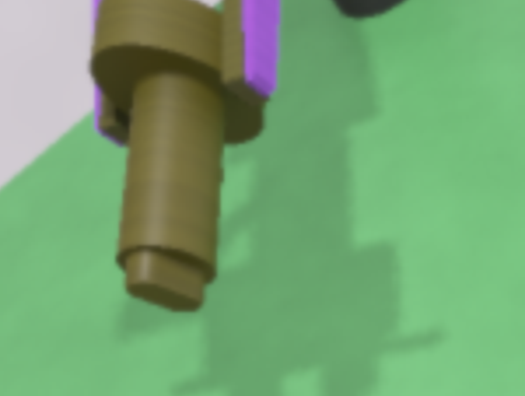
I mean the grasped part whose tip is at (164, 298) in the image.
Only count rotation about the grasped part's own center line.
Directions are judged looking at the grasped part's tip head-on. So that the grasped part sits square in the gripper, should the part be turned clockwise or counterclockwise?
Clockwise
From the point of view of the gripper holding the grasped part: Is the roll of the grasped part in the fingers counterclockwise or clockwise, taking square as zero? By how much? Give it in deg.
Clockwise, 14°
